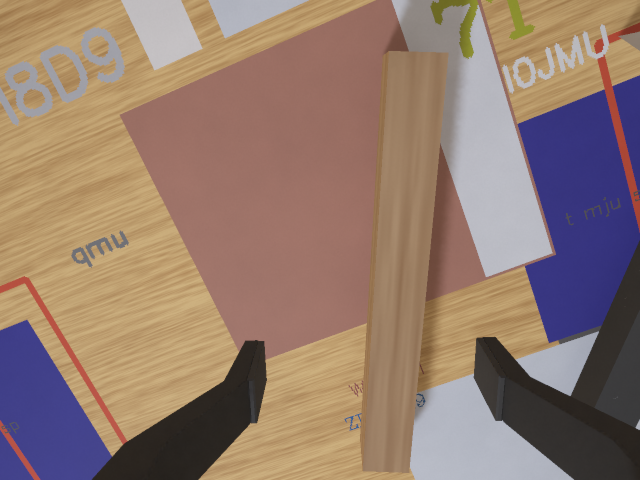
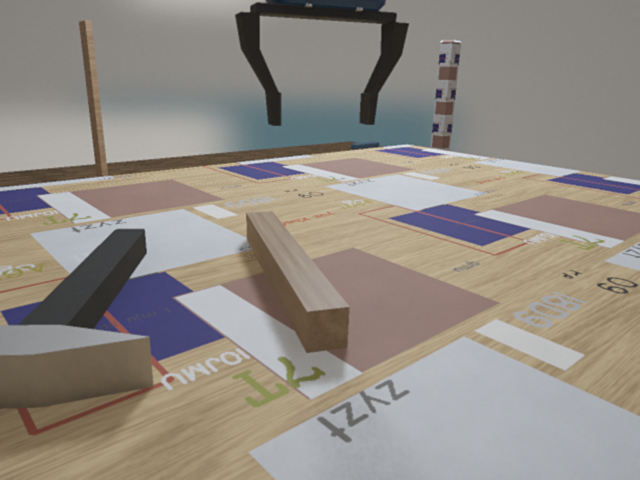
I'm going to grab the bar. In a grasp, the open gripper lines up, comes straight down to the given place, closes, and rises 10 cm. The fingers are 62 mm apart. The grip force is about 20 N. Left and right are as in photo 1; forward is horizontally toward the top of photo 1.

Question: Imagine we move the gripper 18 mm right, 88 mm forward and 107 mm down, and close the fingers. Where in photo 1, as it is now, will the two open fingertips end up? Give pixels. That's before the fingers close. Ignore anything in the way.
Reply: (329, 67) and (466, 63)

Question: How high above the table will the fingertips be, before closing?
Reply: 13 mm

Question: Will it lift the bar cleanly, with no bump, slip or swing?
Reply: Yes.
